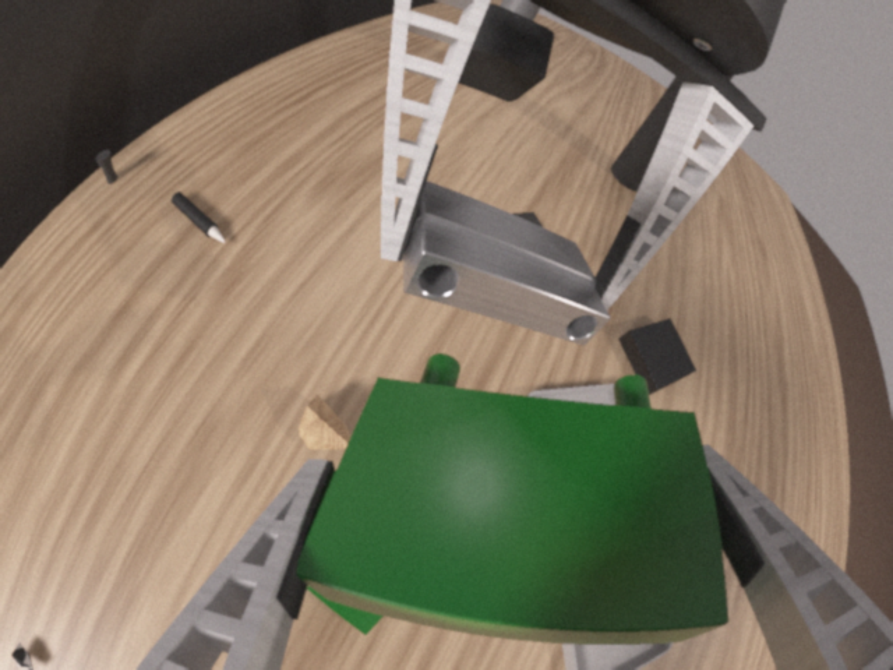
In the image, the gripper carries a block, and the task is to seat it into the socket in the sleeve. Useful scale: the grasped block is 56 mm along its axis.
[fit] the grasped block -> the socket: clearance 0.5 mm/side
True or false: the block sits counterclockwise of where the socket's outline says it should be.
True.
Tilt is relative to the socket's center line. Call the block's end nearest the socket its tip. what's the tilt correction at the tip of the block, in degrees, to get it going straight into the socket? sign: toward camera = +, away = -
+12°
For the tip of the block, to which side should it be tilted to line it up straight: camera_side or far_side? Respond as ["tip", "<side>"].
["tip", "camera_side"]
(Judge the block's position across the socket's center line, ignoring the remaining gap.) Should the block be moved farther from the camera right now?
No
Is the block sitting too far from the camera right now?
Yes
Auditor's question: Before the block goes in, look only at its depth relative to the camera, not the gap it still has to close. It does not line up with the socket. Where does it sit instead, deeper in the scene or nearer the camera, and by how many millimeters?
Deeper in the scene, 4.3 mm
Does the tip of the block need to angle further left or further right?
Further left
